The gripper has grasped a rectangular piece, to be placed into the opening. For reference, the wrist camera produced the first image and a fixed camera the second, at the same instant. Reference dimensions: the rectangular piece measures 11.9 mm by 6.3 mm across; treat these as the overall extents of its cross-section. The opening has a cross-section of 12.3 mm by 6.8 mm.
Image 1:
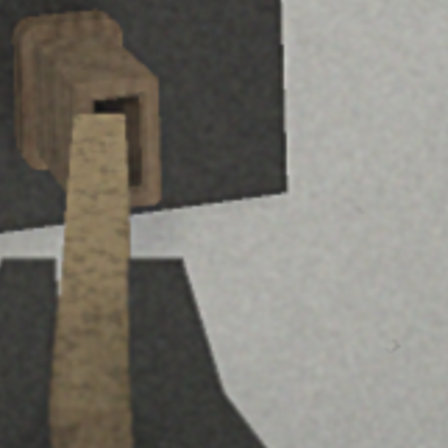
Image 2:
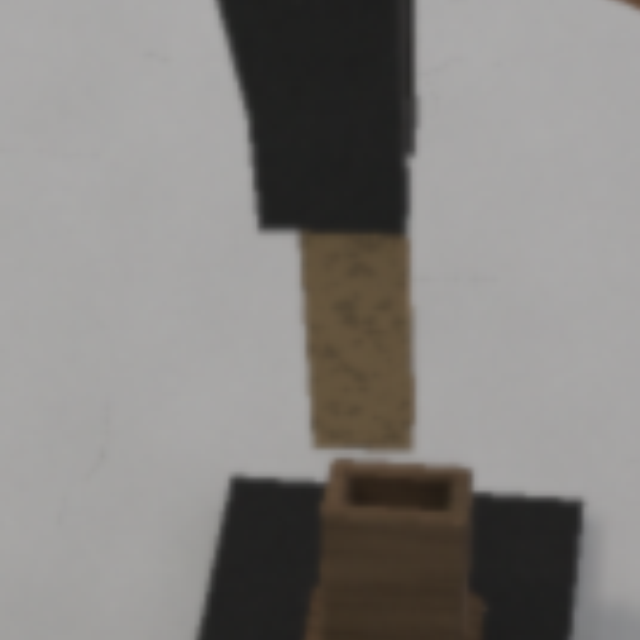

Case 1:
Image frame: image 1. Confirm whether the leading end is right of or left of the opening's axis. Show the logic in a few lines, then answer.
Leading end at (101,162), opening at (119,145)
Gap along the axis ≈ 13.3 mm
Pushed straight in, it lands at (70,123)
Its miss has a component of 49.3 px left
Scale that way ≈ 7.02 px/mm
Offset = 49.3 / 7.02 = 7.0 mm
Final answer: left

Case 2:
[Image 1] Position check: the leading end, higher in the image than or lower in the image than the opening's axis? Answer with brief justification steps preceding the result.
Leading end at (101,162), opening at (119,145)
Gap along the axis ≈ 13.3 mm
Pushed straight in, it lands at (70,123)
Its miss has a component of 25.9 px up in the image
Scale that way ≈ 7.39 px/mm
Offset = 25.9 / 7.39 = 3.5 mm
Final answer: higher

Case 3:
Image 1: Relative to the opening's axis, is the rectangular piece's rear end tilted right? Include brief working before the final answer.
Leading end at (101,162)
50 mm back along its center line: (96,384)
If it were straight, that would be at (282,380)
The difference has a component of 174.8 px left
At about 10.62 px/mm, that's 174.8 / 10.62 = 16.5 mm
Its rear end leans asin(16.5 / 50) = 19° that way, so its leading end points right
Final answer: no
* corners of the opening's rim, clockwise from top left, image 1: (94,102), (141,97), (144,187), (97,193)
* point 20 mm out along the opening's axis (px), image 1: (174,207)
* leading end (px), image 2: (364,428)
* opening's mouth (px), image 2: (397,488)
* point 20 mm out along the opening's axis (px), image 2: (401,352)
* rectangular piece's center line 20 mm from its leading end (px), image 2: (359,325)
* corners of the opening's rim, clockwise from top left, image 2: (350,469), (450,476), (445,508), (345,501)
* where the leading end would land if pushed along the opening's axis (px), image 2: (362,519)

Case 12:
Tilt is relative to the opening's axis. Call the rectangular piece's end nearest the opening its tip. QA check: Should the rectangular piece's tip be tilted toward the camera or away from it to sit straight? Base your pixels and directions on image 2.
The tip should be tilted 19° toward the camera.

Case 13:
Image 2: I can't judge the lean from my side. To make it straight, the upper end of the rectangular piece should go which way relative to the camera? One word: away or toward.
away
